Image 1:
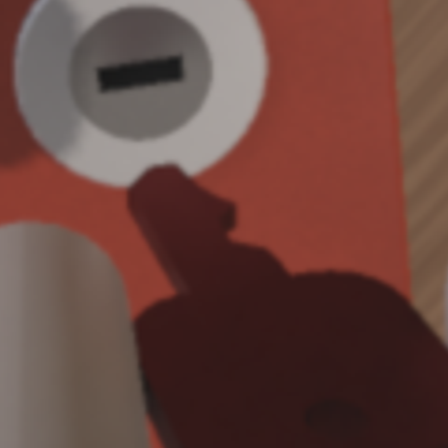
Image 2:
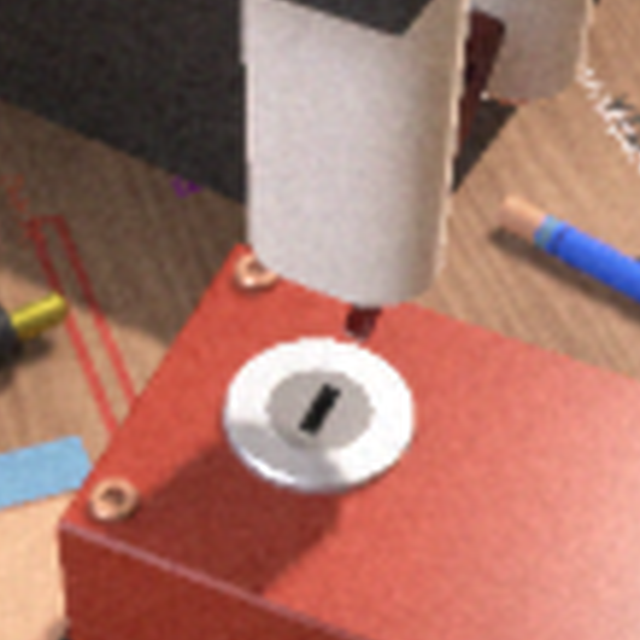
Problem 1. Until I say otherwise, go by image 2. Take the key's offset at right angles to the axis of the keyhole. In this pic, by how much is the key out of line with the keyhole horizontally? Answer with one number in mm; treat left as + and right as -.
-4 mm
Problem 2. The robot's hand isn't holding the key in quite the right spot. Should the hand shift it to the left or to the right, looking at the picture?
It should shift it to the left.
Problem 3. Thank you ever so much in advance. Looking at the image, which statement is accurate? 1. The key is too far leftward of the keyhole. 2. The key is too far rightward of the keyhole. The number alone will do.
2
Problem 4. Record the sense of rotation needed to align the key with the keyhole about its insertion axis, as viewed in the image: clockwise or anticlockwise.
anticlockwise
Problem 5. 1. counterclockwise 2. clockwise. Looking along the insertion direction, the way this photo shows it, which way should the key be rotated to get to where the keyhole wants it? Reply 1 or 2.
1
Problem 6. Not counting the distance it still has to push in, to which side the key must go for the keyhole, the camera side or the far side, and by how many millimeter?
To the far side, 1 mm.
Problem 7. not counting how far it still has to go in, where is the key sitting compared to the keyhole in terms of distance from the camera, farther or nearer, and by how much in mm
nearer, 1 mm
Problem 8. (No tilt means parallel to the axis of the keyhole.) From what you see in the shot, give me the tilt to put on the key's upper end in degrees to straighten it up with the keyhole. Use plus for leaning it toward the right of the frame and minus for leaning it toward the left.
-10°
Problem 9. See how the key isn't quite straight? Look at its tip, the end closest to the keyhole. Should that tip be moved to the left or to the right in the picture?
Right
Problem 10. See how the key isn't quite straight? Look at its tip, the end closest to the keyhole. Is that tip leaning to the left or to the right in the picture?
Left
